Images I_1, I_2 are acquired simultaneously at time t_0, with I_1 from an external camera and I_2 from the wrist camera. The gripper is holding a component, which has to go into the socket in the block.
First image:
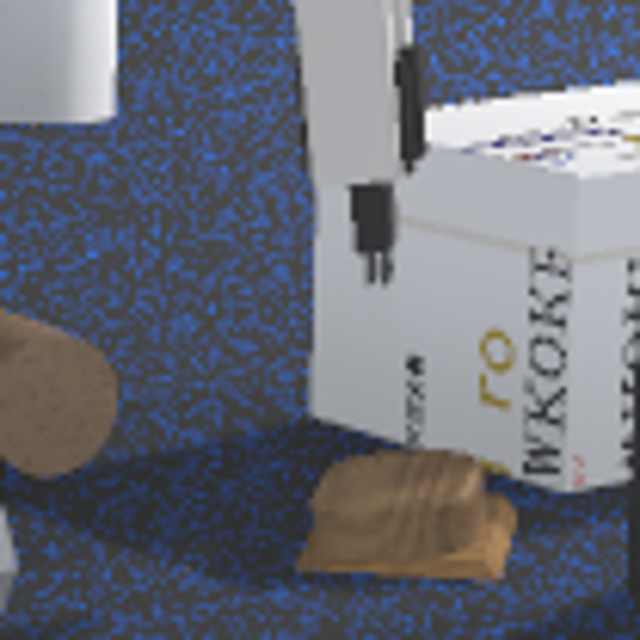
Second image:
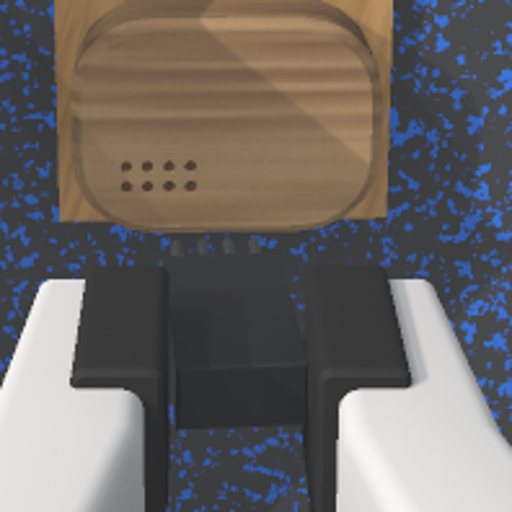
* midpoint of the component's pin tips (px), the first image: (380, 280)
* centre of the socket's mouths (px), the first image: (367, 466)
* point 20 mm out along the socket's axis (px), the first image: (357, 351)
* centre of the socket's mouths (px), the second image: (158, 177)
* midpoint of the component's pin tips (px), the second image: (215, 254)
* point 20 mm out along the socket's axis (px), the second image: (159, 250)
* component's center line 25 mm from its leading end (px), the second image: (239, 383)
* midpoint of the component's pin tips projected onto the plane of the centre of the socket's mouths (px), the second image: (205, 131)
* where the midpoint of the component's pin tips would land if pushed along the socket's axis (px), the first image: (397, 472)
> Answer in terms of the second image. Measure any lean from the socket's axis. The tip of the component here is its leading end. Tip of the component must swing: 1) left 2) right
2
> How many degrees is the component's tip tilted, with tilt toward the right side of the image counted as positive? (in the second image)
-3°
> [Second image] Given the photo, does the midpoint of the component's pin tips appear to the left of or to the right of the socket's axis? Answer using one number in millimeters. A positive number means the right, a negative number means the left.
5.7
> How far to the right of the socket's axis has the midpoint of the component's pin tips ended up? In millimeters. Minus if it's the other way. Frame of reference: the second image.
5.7
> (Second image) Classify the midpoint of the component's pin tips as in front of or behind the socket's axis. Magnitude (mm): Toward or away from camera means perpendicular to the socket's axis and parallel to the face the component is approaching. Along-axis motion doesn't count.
in front, 5.5 mm
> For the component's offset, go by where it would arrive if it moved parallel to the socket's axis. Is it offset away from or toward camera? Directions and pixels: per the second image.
Toward
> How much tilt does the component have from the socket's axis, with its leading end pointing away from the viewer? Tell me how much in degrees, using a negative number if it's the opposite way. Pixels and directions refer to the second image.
0
